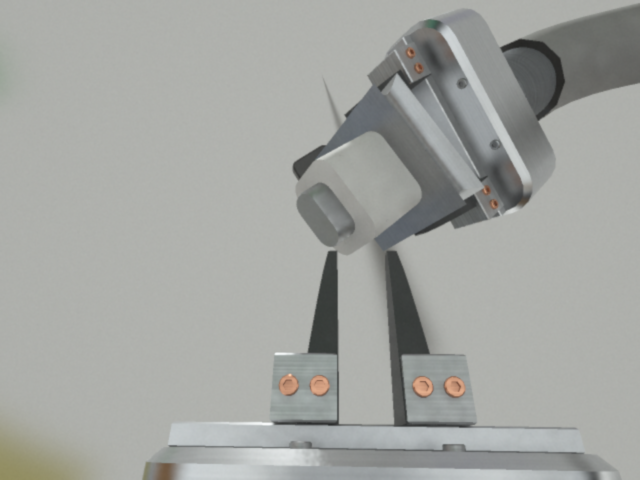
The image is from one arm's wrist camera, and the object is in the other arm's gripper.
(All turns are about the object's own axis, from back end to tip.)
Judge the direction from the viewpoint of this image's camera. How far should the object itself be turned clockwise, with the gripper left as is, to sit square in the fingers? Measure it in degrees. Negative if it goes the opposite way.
+9
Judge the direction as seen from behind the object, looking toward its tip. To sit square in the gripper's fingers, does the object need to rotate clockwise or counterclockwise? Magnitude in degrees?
9° counterclockwise
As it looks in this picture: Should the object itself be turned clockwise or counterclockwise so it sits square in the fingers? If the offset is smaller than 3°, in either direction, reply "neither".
clockwise
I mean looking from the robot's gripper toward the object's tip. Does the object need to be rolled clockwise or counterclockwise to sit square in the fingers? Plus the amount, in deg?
9° counterclockwise
